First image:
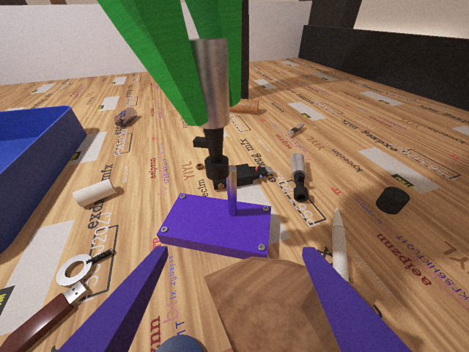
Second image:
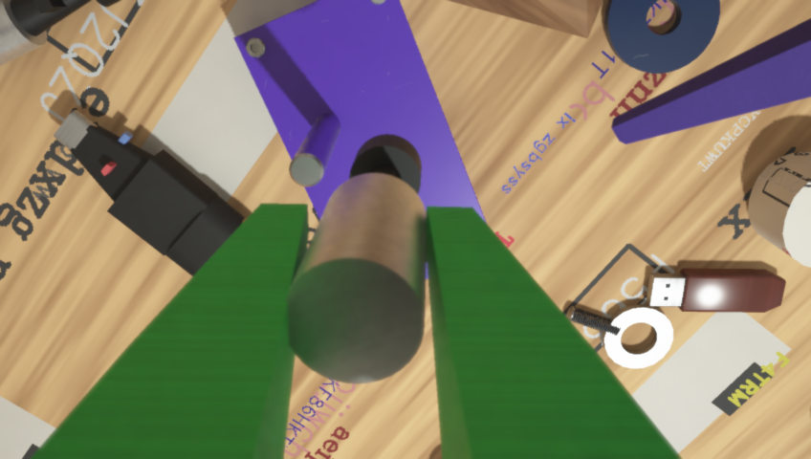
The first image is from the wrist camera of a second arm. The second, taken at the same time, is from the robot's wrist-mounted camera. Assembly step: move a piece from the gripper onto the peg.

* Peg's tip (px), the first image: (231, 167)
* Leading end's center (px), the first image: (217, 173)
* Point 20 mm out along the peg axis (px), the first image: (230, 146)
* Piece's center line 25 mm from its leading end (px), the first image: (214, 141)
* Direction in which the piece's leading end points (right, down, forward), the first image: [0.02, 0.79, 0.62]
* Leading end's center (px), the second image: (387, 166)
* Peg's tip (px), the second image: (305, 171)
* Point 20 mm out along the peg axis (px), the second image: (294, 193)
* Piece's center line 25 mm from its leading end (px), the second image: (380, 201)
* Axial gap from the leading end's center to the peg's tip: 10.5 mm
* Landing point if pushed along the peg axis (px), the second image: (388, 156)
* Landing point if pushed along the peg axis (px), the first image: (218, 184)

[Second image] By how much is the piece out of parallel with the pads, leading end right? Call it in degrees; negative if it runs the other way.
4.8

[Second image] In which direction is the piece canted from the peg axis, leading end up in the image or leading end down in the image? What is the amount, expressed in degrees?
Up, 1.9 deg

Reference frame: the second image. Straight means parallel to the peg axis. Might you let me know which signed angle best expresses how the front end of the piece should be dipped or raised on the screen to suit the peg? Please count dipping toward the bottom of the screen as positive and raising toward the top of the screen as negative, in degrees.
+1.9°

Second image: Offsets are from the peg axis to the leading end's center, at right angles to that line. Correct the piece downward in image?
Yes

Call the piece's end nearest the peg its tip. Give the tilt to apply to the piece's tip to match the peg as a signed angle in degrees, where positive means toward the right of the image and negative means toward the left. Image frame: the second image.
-2.8°

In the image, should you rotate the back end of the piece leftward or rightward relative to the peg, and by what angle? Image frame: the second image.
Rightward, 2.8°

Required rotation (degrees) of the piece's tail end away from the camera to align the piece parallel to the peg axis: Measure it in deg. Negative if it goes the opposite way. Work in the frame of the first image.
-3.4

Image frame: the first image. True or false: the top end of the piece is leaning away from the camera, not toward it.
True
